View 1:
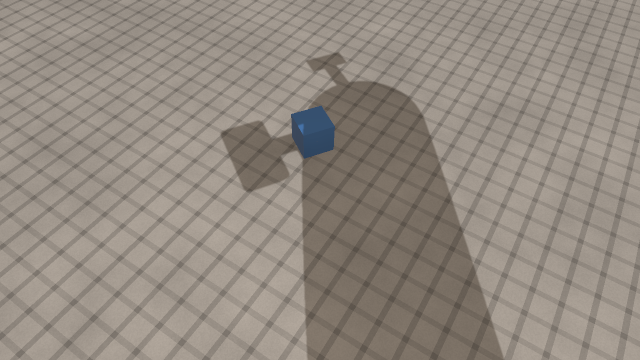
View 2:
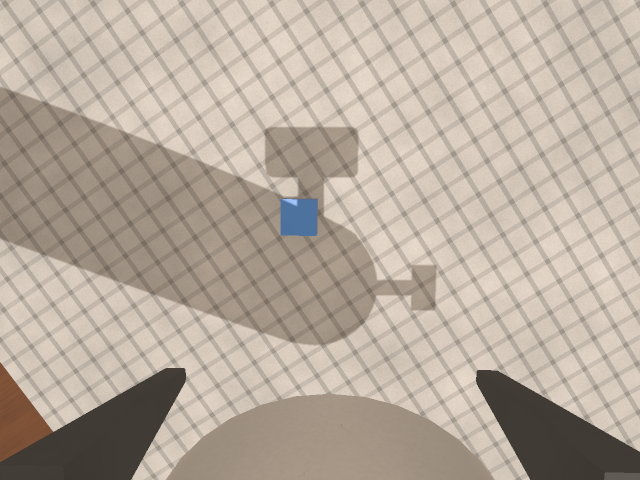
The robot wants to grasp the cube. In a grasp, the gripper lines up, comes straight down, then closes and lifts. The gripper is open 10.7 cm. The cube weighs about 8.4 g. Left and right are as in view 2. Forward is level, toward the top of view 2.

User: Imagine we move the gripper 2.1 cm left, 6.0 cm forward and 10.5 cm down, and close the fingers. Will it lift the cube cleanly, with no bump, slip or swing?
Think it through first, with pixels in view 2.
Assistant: Open fingertips: (206, 201) and (385, 201)
Their height above the table: 1.1 cm
Way in: clear.
The fingers overlap it by 1.0 cm from their tips.
Width at the pads: 2.0 cm
Once gripped, the pads press on it head-on.
Weight: about 8.4 g
Center of mass: (299, 216), 1.0 cm horizontally from the middle of where it's gripped
The pads can hold that.
Answer: Yes.
